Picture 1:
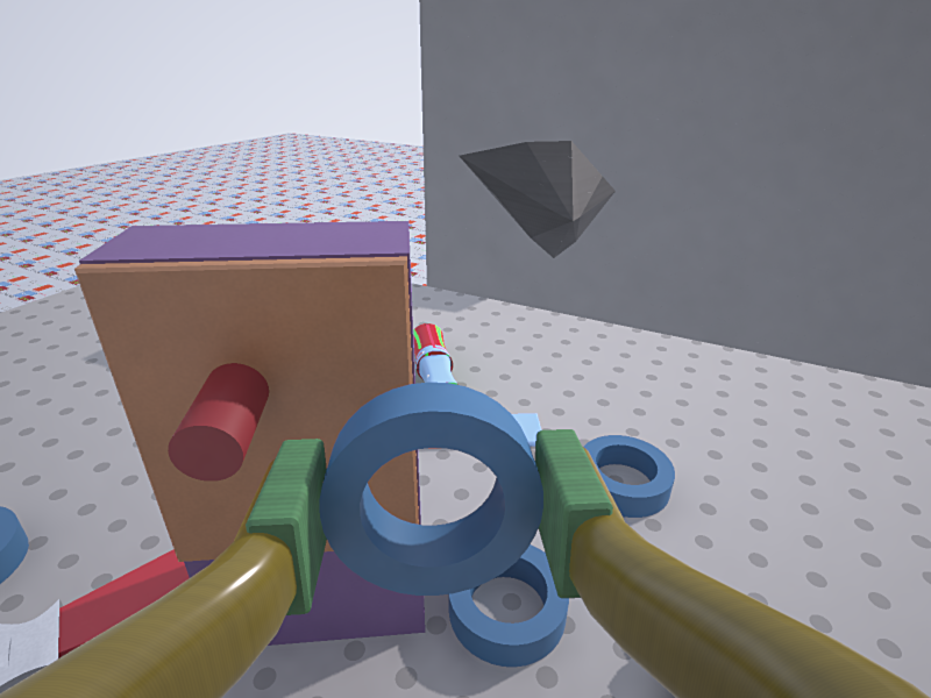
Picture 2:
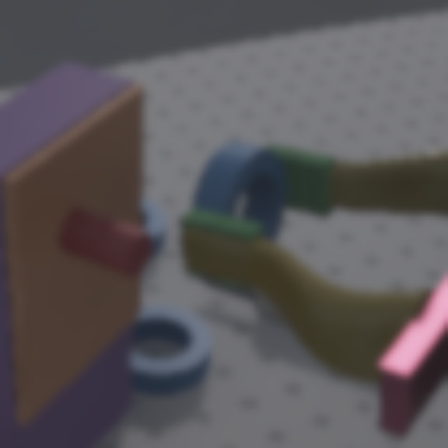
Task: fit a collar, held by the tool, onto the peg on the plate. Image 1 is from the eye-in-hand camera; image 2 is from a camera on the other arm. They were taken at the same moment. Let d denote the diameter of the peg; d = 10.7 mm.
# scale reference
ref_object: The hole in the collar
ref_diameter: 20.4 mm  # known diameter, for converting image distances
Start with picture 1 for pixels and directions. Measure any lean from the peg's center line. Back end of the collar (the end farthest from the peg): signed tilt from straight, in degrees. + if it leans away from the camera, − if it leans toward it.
-7°
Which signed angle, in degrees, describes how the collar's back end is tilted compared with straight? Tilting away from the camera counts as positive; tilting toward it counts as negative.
-7°
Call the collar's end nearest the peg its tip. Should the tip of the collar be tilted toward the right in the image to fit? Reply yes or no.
no
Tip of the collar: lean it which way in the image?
Left
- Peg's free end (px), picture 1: (206, 454)
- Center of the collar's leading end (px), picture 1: (432, 472)
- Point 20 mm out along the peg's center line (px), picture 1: (151, 565)
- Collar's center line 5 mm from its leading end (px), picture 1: (432, 492)
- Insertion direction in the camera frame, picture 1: [-0.09, -0.48, 0.87]
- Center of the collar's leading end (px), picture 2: (222, 205)
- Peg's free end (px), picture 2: (140, 254)
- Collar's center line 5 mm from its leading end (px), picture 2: (241, 210)
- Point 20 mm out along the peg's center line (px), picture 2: (222, 285)
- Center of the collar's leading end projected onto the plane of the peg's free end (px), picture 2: (214, 203)
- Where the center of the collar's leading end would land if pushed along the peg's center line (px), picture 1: (431, 463)
